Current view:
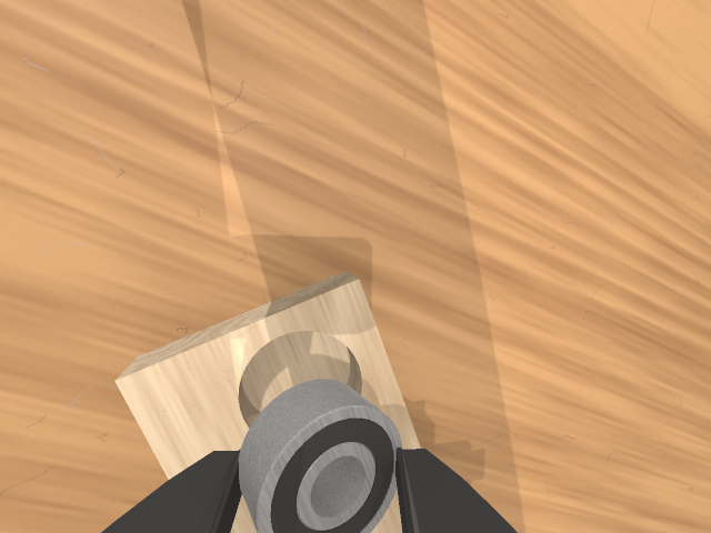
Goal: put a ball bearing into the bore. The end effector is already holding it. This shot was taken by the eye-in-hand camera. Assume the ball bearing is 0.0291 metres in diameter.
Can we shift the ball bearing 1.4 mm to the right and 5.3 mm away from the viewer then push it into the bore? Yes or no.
No. That move goes the wrong way. Swing the ball bearing's back end 16° to the left and 4° toward the viewer, pivoting on its leading end. Move the ball bearing 1.4 mm to the right and 5.3 mm toward the viewer. Then slide it straight in.
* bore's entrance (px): (302, 390)
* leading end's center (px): (309, 447)
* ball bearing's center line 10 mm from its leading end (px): (332, 477)
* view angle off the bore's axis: 26°
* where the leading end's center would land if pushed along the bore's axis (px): (301, 412)
